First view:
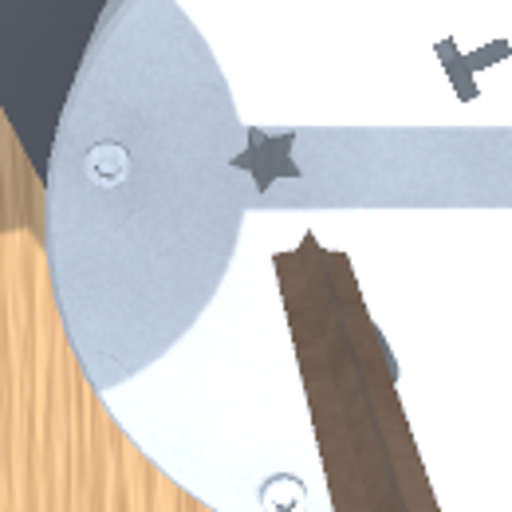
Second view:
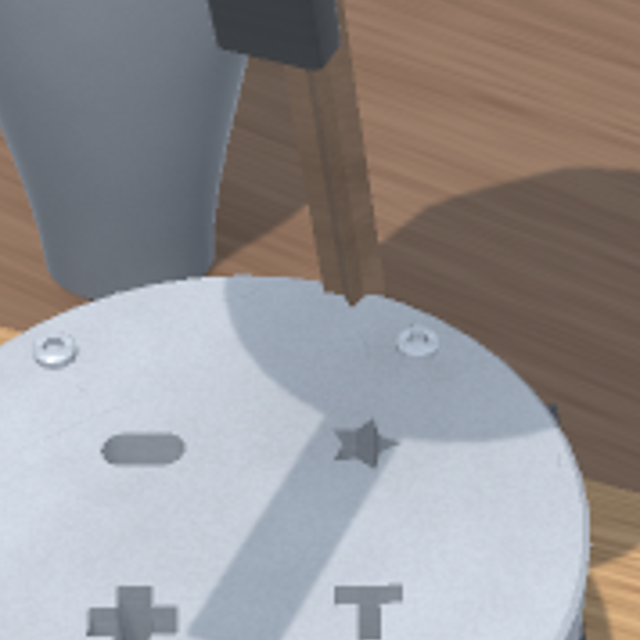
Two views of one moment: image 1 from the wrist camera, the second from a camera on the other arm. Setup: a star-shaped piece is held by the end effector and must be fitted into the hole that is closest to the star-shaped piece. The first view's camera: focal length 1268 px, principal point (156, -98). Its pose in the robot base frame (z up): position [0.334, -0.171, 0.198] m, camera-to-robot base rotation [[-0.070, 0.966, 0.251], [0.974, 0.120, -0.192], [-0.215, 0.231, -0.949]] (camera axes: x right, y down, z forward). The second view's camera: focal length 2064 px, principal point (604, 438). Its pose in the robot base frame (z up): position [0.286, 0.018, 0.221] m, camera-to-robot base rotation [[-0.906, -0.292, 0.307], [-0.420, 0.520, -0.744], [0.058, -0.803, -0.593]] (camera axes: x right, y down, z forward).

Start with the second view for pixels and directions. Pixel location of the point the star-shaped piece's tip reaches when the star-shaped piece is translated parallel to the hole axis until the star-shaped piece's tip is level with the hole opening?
(358, 459)

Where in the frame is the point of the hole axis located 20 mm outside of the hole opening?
(361, 344)

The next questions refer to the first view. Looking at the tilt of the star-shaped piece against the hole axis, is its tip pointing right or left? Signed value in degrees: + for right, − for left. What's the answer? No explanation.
-3.7

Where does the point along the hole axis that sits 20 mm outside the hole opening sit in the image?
(274, 218)

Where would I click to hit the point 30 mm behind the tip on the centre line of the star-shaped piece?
(362, 446)

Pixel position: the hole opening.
(267, 158)

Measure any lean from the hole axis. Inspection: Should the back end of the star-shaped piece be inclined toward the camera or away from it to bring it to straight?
The back end should be inclined 5.0° toward the camera.

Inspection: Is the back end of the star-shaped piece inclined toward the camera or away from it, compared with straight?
The back end is inclined 5.0° away from the camera.

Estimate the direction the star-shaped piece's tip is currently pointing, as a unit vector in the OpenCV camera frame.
[-0.03, -0.22, 0.97]

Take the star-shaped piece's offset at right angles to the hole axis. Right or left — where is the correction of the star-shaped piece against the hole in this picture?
Left

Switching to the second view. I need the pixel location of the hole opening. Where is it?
(362, 444)

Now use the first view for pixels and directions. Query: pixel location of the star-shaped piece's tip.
(308, 262)

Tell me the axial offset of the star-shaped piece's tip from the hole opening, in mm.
33.2 mm

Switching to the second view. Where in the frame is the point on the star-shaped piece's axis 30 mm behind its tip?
(327, 109)

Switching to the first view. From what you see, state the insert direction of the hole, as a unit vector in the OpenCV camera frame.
[0.05, -0.15, 0.99]

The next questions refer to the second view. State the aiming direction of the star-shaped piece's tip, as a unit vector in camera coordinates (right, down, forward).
[0.02, 0.64, 0.77]

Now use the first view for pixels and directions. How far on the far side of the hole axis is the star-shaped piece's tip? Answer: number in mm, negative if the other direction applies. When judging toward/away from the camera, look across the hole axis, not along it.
-0.2

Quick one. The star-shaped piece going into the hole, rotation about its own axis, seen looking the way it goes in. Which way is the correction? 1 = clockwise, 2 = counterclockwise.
2

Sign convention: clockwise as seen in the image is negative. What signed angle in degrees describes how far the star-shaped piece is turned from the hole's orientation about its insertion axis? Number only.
-26.0

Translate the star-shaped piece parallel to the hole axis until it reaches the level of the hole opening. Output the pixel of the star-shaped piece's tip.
(289, 153)

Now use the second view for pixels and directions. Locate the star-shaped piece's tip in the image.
(356, 288)

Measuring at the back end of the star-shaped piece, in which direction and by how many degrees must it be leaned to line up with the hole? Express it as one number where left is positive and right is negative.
-5.9°

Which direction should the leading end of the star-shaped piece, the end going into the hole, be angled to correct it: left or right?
left
